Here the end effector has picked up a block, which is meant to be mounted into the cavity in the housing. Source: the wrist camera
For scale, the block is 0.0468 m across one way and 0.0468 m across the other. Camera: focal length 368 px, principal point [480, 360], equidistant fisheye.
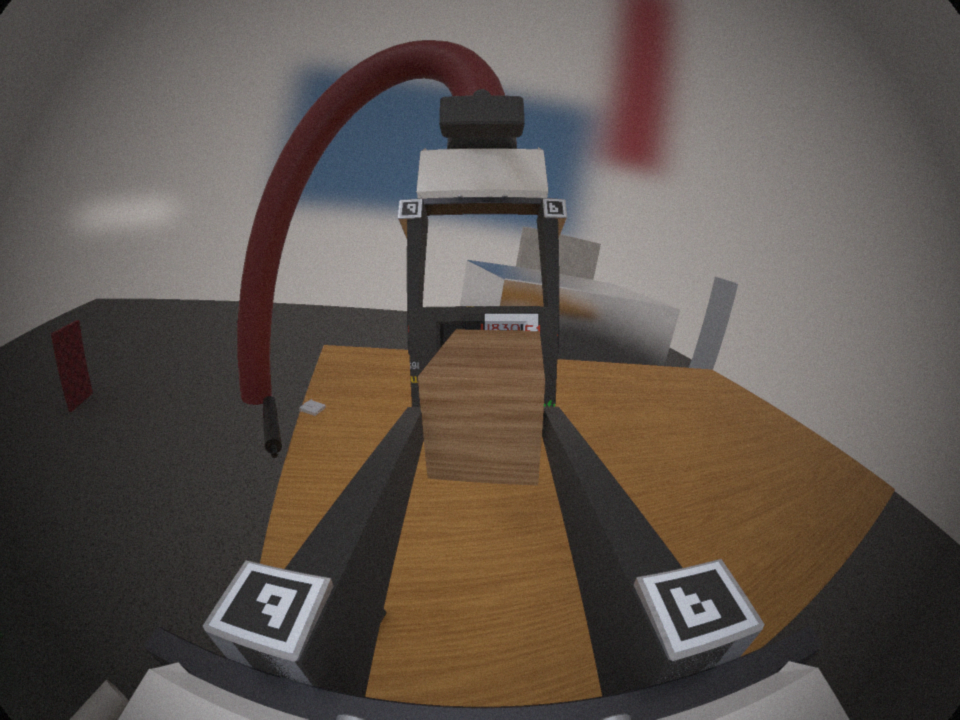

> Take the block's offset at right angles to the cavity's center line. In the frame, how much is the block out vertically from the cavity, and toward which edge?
1.0 mm, toward the bottom edge
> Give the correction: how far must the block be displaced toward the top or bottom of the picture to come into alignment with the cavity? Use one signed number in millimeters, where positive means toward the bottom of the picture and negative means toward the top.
-1.0 mm
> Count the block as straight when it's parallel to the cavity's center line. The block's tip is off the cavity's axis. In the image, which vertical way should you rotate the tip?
Down
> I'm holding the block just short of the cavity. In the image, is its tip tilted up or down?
Up
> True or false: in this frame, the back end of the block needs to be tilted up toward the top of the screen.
True
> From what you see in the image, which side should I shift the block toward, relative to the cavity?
The left
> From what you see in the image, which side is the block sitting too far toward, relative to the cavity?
The right
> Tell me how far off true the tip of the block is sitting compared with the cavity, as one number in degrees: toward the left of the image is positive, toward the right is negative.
-7°
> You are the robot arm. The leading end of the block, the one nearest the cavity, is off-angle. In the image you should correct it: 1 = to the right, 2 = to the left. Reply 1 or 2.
2
